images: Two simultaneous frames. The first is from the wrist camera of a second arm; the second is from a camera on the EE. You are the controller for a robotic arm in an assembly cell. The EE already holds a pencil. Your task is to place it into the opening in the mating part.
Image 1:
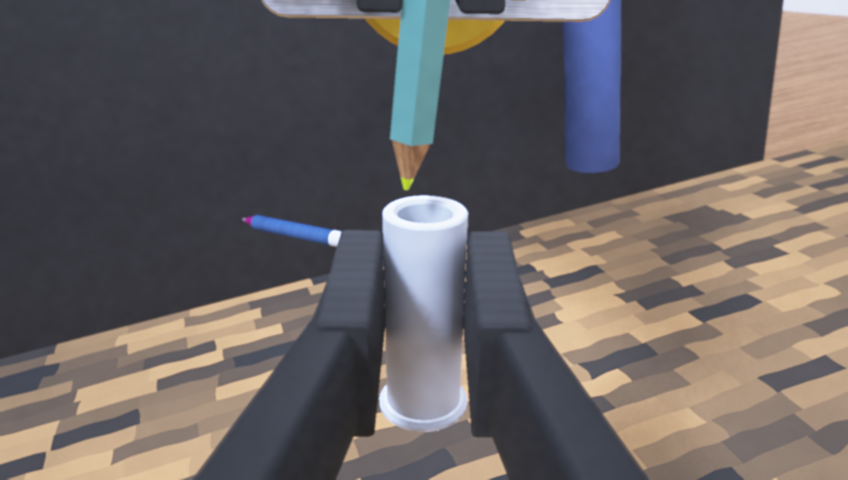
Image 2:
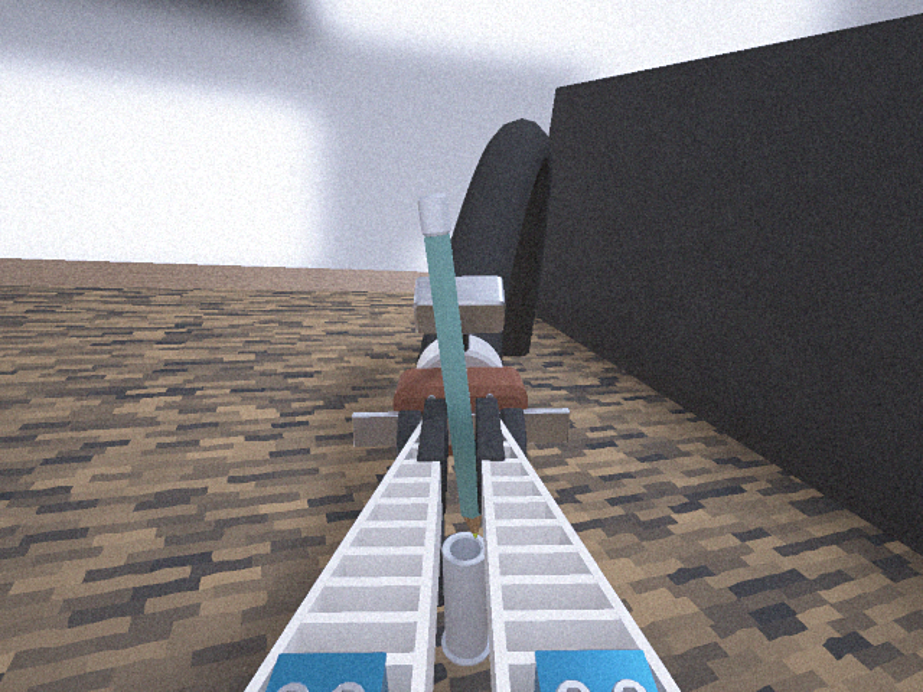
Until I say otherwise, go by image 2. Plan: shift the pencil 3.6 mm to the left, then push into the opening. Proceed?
Not yet. Tilt the pencil's rear end 6 degrees to the right and 5 degrees toward the viewer, pivoting on its leading end. Then make that move, and guide it straight in.
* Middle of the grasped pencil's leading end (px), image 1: (406, 189)
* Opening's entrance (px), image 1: (425, 210)
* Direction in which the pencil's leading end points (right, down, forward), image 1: [-0.12, 0.86, 0.50]
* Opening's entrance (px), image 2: (465, 547)
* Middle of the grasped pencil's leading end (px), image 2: (475, 537)
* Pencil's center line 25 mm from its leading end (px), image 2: (467, 471)
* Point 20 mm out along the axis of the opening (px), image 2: (464, 498)
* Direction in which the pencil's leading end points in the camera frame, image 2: [0.12, 0.96, 0.26]
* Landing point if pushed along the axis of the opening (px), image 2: (475, 547)
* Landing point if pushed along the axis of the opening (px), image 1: (406, 210)

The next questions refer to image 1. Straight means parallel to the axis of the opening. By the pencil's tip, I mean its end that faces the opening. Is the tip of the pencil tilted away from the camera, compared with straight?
Yes

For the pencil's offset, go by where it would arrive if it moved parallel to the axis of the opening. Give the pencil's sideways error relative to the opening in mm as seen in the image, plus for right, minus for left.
-3.6 mm

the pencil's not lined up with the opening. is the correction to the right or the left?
to the right
